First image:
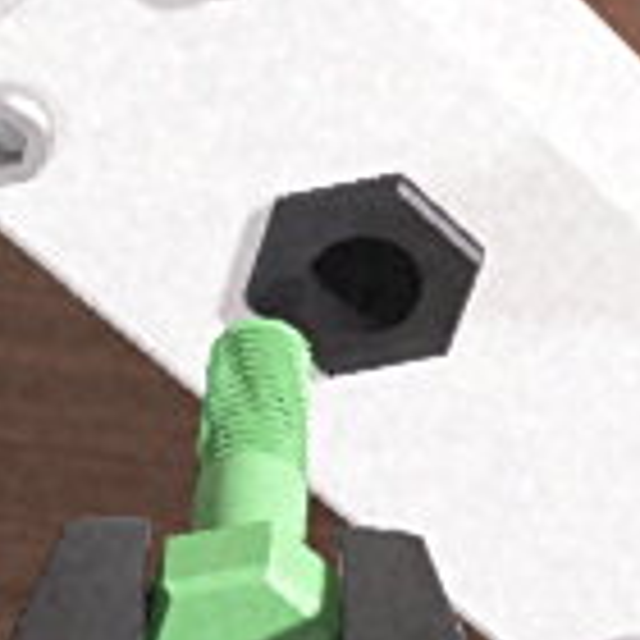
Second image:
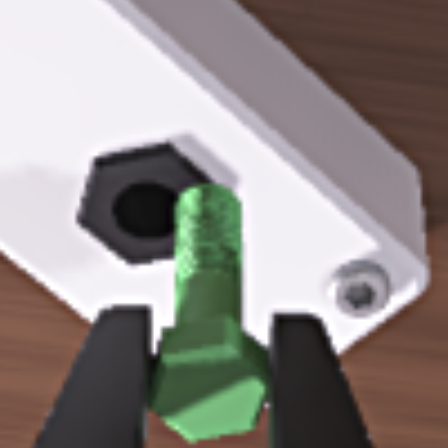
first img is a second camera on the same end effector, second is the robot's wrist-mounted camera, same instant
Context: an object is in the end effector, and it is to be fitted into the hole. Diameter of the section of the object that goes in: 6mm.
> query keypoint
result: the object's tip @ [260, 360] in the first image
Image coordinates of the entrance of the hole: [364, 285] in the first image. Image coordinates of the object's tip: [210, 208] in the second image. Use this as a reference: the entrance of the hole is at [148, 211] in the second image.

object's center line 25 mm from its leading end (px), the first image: [240, 639]
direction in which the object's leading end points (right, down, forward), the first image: [-0.02, -0.60, 0.80]
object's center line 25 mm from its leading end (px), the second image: [209, 389]
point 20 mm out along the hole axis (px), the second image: [137, 346]
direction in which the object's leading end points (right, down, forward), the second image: [-0.05, -0.63, 0.77]
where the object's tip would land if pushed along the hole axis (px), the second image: [211, 186]
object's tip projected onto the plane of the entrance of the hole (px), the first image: [261, 325]
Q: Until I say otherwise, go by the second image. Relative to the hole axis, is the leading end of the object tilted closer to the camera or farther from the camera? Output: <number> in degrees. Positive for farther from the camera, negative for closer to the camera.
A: -1
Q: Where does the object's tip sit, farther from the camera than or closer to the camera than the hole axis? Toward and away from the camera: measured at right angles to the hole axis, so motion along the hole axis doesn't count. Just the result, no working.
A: closer
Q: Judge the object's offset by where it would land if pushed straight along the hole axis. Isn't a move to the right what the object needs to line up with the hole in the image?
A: No
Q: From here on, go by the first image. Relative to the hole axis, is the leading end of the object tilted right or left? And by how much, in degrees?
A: right, 1 degree
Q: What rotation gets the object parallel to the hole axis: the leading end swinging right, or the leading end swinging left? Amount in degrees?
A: left, 1 degree
